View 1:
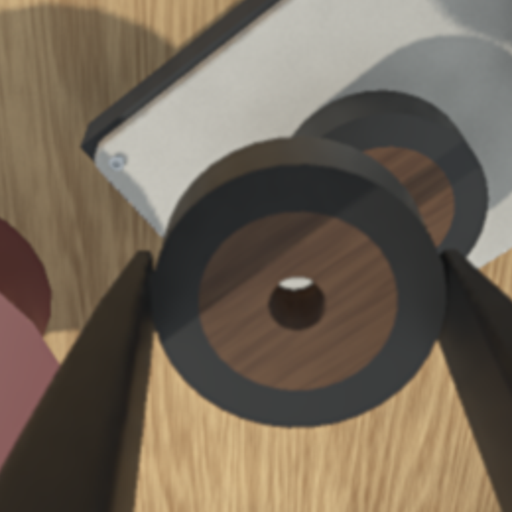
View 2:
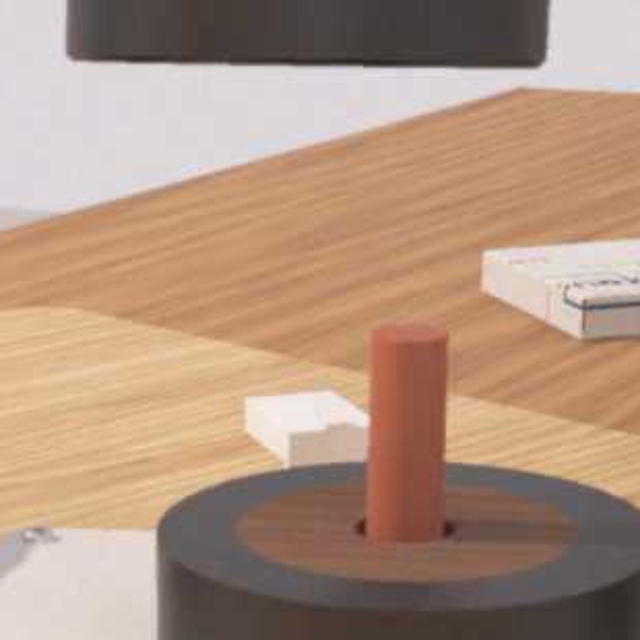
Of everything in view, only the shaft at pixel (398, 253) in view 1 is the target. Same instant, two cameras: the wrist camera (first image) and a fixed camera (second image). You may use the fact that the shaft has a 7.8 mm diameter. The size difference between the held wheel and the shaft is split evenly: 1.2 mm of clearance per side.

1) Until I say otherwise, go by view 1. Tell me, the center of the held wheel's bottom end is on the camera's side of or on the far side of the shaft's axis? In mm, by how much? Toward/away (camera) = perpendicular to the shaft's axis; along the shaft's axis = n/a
camera's side, 18.1 mm

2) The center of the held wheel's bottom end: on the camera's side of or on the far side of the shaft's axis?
camera's side

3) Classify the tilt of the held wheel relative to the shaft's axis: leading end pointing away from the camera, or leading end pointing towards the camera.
away

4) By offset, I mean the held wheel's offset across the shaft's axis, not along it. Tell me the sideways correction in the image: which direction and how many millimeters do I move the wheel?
Right, 21.2 mm

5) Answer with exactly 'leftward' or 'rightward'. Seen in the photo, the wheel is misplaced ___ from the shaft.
leftward

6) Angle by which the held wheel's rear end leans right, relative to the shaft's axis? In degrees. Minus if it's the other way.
-1
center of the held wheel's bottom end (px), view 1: (294, 264)
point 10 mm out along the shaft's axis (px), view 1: (407, 276)
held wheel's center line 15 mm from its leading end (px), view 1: (296, 298)
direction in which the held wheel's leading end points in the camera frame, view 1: [0.03, -0.38, 0.92]
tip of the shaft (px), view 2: (409, 333)
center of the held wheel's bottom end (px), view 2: (302, 64)
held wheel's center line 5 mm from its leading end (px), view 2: (304, 17)
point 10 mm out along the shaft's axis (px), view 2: (411, 234)
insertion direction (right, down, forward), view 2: [0.04, 0.95, 0.32]
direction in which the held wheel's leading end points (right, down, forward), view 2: [-0.01, 0.97, 0.22]
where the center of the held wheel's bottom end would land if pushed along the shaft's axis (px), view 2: (301, 281)
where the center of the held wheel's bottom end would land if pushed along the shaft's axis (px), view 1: (286, 209)

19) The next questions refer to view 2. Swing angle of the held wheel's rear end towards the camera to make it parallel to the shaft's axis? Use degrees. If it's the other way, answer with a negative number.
+6
